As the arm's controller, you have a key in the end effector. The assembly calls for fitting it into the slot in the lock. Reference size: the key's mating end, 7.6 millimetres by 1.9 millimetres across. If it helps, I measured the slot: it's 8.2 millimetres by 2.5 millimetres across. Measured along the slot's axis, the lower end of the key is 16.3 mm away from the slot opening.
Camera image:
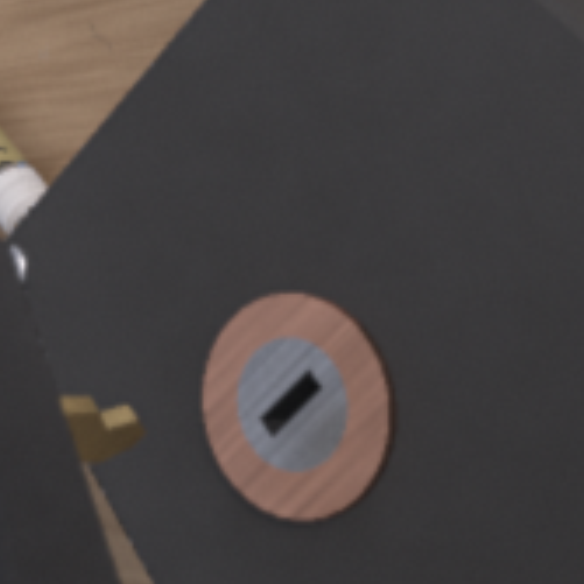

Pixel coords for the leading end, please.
(134, 432)
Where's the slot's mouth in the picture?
(290, 403)
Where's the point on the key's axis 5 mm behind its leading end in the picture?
(103, 429)
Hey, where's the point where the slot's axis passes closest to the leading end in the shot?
(195, 394)
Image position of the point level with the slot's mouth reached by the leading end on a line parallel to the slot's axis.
(231, 438)
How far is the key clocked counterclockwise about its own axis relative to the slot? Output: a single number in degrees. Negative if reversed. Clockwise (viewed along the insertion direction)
2
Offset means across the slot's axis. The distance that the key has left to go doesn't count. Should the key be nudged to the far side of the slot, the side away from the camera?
No
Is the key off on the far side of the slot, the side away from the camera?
Yes
